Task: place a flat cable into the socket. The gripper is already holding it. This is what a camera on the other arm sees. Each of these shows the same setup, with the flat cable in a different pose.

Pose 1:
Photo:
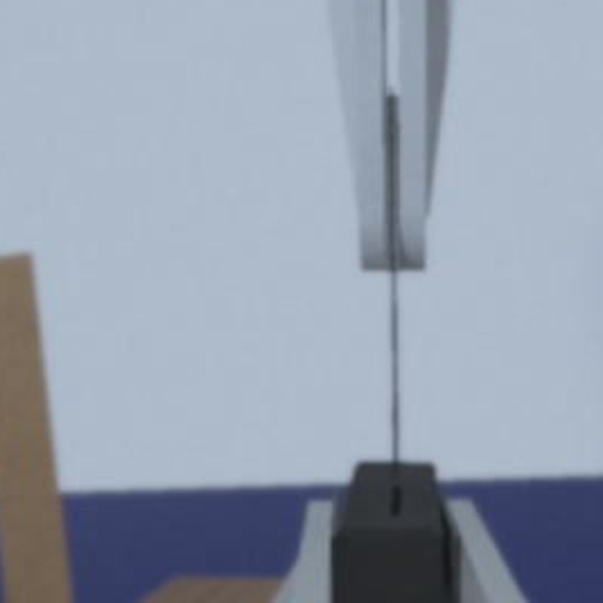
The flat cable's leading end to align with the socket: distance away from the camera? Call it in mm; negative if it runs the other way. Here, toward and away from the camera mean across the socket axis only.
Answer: 0.0

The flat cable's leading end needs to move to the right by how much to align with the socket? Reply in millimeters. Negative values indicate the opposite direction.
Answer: 0.0

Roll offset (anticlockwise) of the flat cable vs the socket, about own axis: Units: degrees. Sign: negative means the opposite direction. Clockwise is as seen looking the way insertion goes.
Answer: 0

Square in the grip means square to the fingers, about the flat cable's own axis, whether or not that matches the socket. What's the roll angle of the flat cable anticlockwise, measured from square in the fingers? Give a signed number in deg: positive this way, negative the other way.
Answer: 0

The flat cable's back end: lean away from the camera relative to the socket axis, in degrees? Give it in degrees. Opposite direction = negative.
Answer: 0
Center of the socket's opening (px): [396, 499]
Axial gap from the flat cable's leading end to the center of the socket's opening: 4.9 mm

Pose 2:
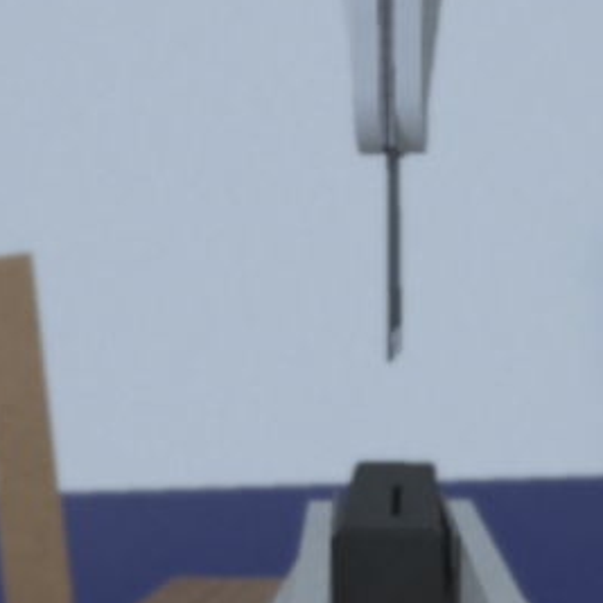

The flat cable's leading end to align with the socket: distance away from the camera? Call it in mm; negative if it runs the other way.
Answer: 5.1

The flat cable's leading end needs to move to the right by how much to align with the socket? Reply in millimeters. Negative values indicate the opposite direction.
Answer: -0.1

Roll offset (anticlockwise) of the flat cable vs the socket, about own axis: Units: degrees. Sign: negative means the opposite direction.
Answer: -4

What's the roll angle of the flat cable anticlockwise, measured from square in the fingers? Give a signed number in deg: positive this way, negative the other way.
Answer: 0

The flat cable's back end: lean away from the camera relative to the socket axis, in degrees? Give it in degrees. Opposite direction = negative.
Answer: 0
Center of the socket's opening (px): [396, 499]
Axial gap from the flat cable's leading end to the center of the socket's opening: 22.6 mm

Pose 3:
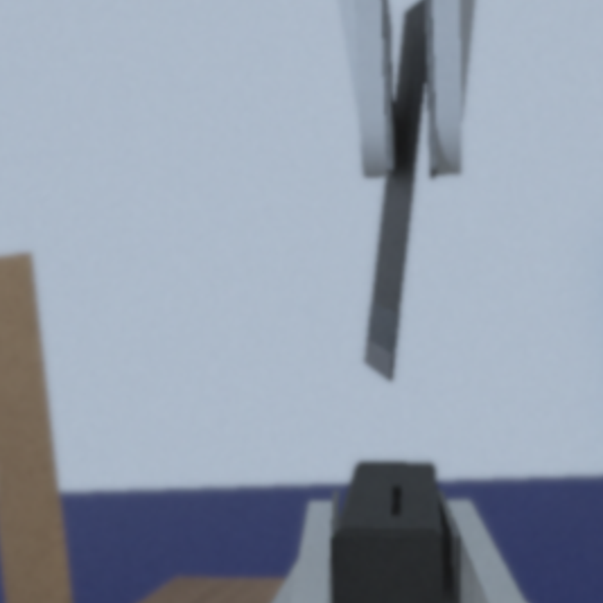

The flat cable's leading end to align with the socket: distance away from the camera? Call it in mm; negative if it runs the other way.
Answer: 1.0

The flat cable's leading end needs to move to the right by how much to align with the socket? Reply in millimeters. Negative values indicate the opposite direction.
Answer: 2.7

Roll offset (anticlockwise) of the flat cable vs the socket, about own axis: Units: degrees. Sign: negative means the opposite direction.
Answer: 15

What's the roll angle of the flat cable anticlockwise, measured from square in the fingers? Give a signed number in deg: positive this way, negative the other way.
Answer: 15

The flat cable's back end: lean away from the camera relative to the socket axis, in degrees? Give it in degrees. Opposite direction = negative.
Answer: -1
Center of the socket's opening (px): [396, 499]
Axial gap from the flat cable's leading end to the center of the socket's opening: 19.6 mm

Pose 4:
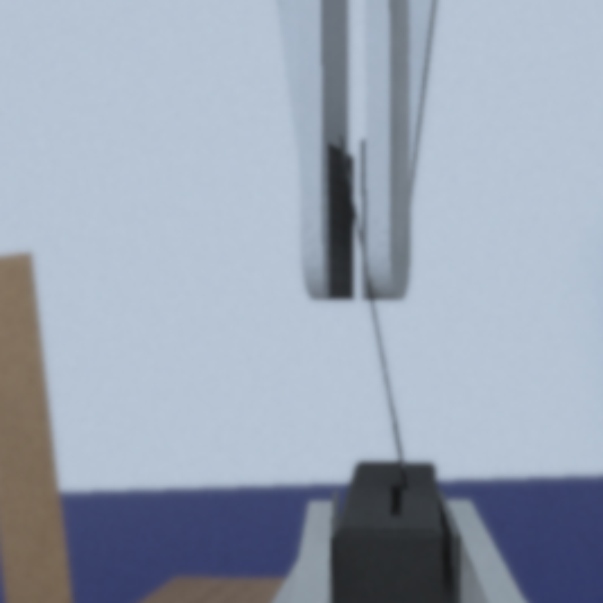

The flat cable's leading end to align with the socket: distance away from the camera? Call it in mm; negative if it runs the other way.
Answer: -13.6

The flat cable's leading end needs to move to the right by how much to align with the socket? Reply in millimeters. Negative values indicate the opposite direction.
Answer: -1.4

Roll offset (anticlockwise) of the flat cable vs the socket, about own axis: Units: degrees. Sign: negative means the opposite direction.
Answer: 2

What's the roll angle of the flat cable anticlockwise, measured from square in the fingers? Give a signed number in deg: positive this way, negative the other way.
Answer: 13

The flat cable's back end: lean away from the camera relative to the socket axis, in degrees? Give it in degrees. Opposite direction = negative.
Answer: 0
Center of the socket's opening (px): [396, 499]
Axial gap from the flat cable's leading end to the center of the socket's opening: 0.2 mm

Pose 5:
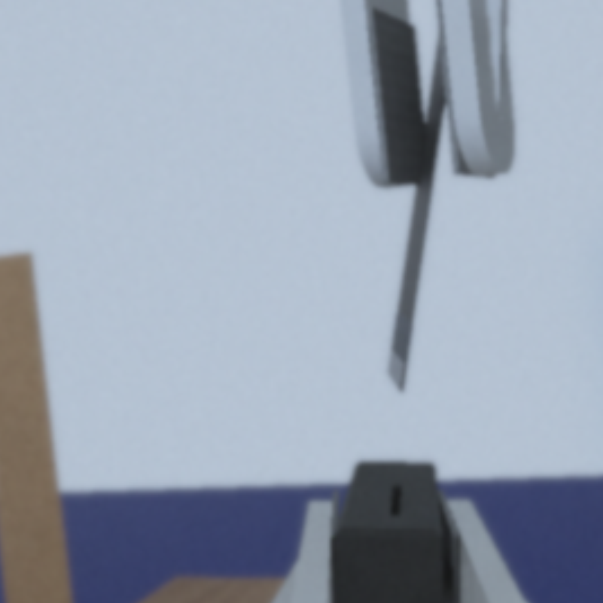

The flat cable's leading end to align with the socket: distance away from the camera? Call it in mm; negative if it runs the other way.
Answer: 3.4

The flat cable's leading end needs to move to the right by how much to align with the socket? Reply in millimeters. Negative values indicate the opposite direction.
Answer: 0.1

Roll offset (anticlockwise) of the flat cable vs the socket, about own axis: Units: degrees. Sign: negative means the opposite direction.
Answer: 8

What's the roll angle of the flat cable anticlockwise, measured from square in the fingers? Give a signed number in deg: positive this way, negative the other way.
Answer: 30

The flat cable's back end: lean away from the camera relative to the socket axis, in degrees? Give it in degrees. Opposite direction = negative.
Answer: -1
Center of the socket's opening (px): [396, 499]
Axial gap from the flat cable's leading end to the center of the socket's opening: 18.4 mm

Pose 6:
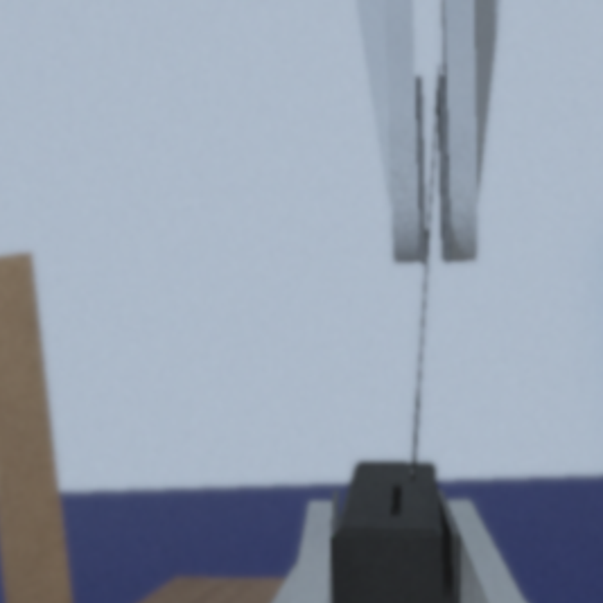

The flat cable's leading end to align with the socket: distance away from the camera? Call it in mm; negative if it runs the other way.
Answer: 9.8

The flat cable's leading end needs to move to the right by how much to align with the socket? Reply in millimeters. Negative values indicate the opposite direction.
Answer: -2.5

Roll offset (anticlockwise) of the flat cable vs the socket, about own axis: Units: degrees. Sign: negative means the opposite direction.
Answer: 0

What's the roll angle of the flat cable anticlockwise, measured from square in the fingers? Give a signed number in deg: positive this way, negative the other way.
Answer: 0

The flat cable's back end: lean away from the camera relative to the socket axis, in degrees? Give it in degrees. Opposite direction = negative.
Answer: 3
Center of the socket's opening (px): [396, 499]
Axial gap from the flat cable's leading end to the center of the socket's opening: 6.4 mm

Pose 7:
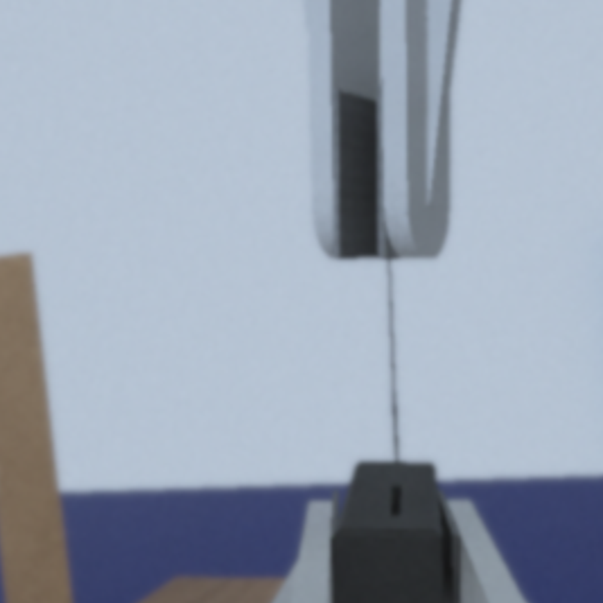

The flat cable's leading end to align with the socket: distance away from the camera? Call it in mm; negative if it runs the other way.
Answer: 0.0

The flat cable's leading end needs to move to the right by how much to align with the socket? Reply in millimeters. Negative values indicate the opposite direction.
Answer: 0.0

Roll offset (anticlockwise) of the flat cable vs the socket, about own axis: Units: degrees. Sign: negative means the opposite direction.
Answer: 2

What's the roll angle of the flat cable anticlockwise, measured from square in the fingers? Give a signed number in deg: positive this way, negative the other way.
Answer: 26

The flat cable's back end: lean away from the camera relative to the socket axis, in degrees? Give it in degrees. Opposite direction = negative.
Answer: 4
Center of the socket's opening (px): [396, 499]
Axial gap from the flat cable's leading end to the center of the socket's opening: 6.8 mm

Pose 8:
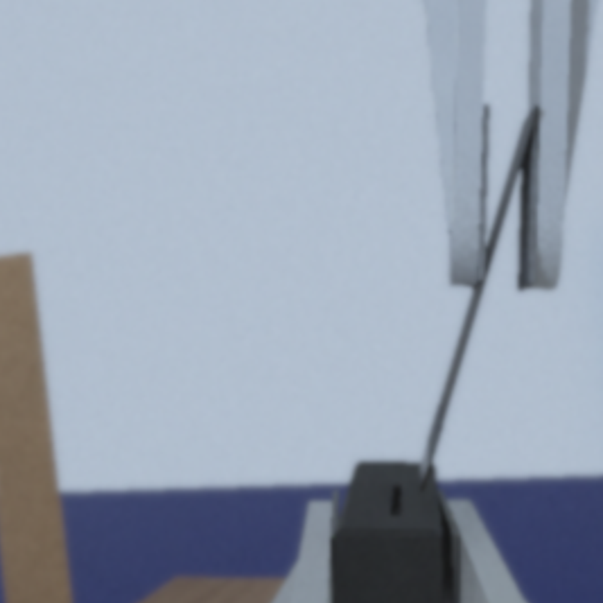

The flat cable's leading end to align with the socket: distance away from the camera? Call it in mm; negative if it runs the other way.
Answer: 2.4

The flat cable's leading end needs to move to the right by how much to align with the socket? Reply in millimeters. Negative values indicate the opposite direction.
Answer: -3.9

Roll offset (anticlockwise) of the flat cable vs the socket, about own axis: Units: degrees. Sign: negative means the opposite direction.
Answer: 0

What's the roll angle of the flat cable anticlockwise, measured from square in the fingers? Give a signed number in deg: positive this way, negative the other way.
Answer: 0

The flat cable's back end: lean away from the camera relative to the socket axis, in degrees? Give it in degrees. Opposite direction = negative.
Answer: 0
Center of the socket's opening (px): [396, 499]
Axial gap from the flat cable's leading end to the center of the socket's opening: 4.0 mm
